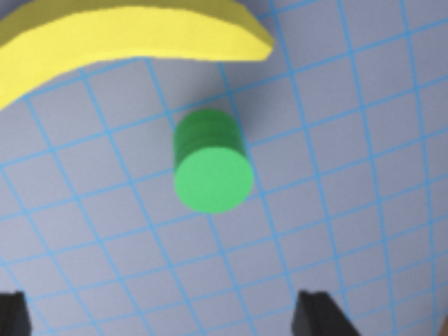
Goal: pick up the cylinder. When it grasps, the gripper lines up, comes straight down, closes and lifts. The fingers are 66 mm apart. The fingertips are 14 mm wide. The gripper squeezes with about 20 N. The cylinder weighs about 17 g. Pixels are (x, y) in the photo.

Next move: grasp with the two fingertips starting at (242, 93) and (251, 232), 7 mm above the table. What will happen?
It slips out as the fingers close.
